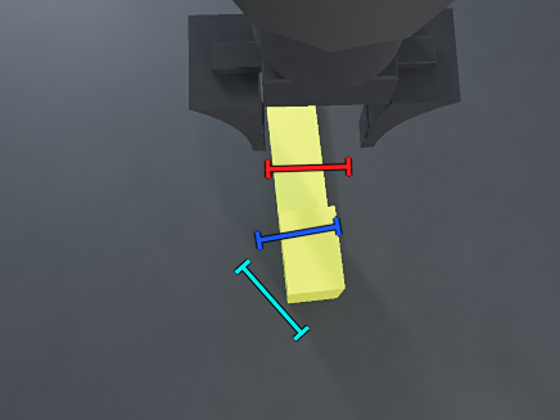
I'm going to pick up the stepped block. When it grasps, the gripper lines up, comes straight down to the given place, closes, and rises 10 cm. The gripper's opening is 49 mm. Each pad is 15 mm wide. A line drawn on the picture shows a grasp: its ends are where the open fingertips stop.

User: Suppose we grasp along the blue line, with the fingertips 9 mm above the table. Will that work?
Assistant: Yes.
